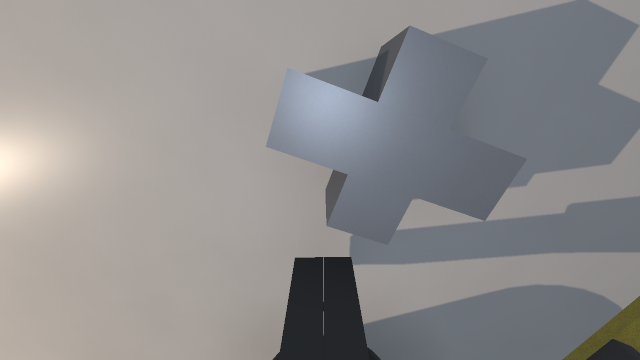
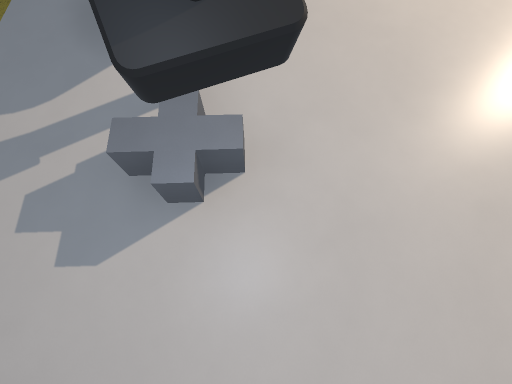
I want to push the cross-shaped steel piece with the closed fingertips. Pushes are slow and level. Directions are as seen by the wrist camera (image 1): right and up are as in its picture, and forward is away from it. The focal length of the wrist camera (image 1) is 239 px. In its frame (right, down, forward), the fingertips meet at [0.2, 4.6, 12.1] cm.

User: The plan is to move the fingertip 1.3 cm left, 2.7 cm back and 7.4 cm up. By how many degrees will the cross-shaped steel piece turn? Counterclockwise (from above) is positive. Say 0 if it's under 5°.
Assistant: -47

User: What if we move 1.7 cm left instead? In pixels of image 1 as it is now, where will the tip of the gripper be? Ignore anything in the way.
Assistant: [289, 271]

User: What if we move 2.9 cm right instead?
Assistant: [381, 271]
